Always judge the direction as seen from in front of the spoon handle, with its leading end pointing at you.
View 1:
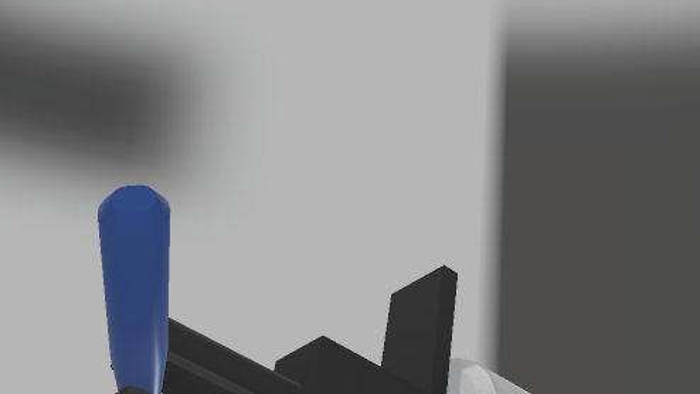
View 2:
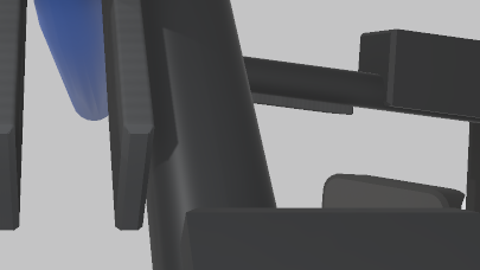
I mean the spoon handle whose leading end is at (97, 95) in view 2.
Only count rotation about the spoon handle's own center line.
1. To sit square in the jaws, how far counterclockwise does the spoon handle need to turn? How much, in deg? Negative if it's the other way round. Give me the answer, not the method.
-19
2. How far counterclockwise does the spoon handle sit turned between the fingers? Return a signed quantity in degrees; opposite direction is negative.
19
